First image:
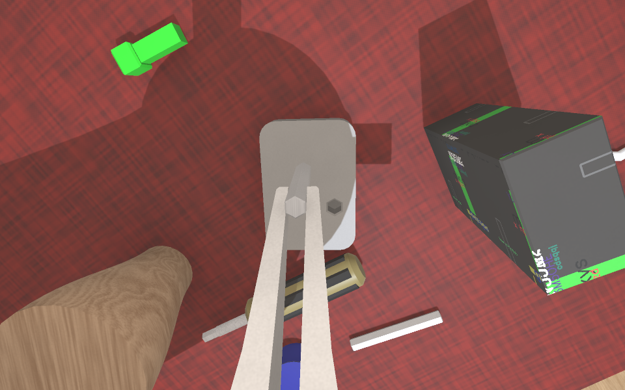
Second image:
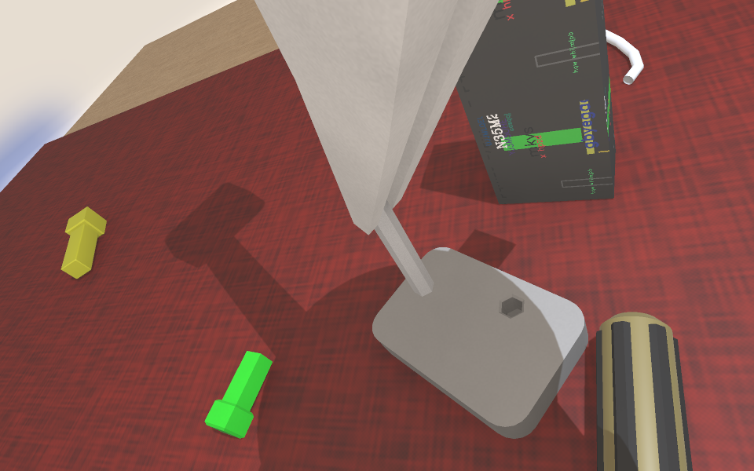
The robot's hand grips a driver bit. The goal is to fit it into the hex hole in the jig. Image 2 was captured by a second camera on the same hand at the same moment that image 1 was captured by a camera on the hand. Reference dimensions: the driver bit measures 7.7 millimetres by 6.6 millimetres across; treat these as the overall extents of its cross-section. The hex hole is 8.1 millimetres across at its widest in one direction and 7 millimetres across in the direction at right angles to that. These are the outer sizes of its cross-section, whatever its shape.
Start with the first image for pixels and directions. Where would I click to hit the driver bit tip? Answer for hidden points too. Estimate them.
[303, 170]
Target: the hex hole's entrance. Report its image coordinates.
[334, 207]
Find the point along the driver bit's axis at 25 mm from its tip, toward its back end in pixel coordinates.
[300, 183]
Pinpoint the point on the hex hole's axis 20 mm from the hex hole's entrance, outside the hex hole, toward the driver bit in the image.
[334, 220]
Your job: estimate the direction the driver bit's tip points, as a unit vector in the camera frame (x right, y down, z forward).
[0.03, -0.28, 0.96]
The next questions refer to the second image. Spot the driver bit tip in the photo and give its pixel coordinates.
[424, 288]
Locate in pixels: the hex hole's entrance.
[511, 305]
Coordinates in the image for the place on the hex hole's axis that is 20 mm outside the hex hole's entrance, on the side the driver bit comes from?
[497, 275]
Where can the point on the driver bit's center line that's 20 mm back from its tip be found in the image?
[404, 254]
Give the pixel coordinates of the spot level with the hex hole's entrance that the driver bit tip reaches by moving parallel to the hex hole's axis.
[438, 308]
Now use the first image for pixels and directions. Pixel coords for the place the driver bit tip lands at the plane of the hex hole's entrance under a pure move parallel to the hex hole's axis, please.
[306, 163]
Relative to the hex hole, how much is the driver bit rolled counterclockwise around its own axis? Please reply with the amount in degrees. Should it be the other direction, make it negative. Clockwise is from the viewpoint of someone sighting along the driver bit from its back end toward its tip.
0
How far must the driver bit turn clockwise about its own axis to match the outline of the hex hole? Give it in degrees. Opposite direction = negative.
0
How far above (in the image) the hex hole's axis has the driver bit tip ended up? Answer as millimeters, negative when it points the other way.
22.7
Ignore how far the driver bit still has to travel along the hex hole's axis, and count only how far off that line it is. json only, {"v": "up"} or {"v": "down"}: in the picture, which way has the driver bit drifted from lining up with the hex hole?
{"v": "up"}
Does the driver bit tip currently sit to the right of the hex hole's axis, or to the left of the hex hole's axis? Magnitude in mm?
14.6 mm left
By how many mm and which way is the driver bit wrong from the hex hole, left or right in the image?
14.6 mm left
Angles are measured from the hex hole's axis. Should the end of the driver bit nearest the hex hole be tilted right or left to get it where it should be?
right
